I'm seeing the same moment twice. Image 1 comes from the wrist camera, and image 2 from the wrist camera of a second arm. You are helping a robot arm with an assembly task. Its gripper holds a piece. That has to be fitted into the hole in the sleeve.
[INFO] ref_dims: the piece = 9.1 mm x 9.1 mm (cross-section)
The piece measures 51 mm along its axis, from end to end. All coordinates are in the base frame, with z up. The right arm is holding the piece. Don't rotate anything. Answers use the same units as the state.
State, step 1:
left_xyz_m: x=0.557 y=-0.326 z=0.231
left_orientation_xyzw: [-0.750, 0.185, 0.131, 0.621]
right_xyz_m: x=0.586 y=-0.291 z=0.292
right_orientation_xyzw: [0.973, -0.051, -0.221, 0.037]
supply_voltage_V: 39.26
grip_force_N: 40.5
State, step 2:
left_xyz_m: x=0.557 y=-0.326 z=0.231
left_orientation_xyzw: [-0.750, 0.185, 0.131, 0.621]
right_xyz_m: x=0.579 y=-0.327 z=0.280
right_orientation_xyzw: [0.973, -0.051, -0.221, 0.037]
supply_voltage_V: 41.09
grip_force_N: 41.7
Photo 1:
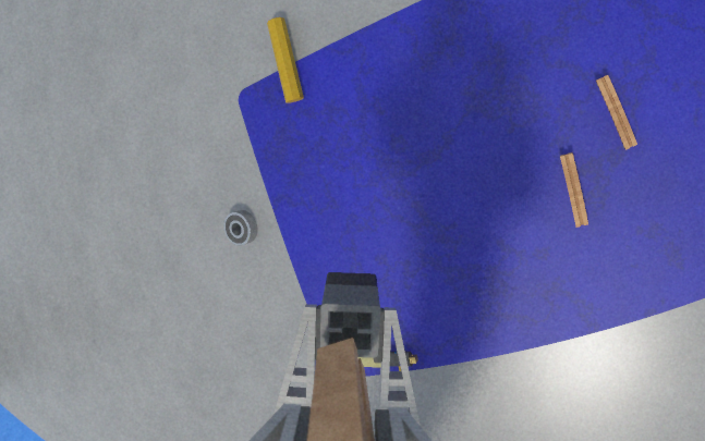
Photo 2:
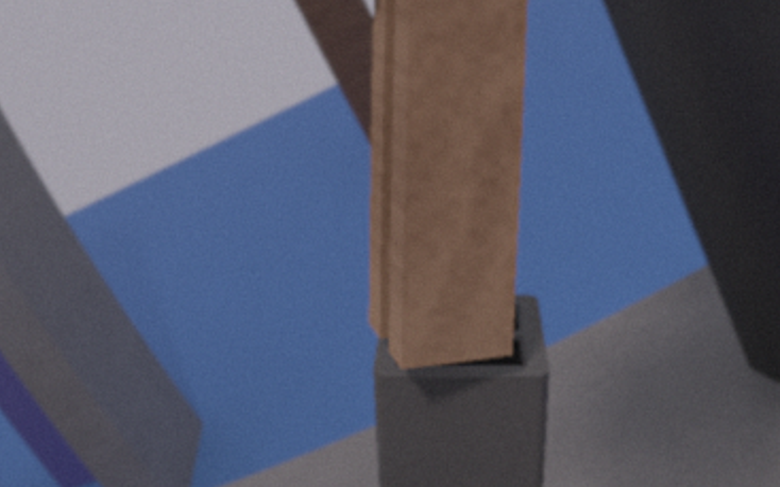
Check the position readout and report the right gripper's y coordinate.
-0.327 m
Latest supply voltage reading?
41.09 V
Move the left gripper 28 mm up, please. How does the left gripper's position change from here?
x=0.000 y=0.000 z=0.028
